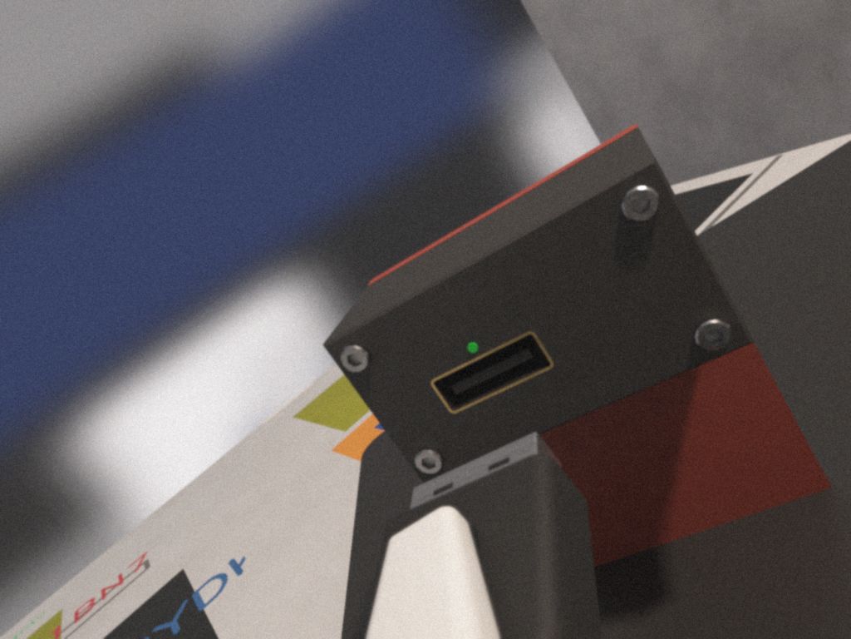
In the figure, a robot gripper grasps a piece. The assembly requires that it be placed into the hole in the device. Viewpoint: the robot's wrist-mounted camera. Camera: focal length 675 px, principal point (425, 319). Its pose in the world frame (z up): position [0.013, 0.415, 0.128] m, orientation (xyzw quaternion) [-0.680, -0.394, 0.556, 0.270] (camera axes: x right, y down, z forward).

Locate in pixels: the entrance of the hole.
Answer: (490, 374)

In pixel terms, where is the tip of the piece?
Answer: (485, 475)

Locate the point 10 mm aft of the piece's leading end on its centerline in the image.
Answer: (482, 525)

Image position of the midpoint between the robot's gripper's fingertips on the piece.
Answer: (472, 576)

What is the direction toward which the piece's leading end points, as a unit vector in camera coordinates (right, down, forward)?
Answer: [0.12, -0.51, 0.85]

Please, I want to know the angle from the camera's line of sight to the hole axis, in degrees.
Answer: 28.7°

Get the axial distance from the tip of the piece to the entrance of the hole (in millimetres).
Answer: 33.7 mm

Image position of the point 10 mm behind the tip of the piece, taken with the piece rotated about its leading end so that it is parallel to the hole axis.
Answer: (476, 518)

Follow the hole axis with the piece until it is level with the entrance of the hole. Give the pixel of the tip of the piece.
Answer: (505, 372)

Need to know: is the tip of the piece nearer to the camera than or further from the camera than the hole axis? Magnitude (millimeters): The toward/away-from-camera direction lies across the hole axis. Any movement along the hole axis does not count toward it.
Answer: Nearer, 1.0 mm

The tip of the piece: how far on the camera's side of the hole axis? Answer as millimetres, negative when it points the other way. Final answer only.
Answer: 1.0

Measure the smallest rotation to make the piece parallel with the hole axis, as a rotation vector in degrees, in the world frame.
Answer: [-3, -8, 0]

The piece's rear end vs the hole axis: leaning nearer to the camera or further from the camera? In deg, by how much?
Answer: Further, 6.3°

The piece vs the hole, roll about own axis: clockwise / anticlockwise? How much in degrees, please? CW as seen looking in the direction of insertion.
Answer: Anticlockwise, 1.7°

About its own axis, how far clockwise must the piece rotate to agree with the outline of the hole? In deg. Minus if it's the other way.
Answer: 1.7

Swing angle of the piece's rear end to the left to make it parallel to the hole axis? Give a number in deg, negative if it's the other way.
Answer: 5.3

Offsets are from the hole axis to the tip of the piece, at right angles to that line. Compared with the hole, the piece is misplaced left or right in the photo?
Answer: Right

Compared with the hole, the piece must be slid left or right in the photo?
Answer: Left

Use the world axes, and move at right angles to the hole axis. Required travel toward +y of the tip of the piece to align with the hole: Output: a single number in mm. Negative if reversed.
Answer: -2.6

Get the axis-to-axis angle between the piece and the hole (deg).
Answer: 8.3°
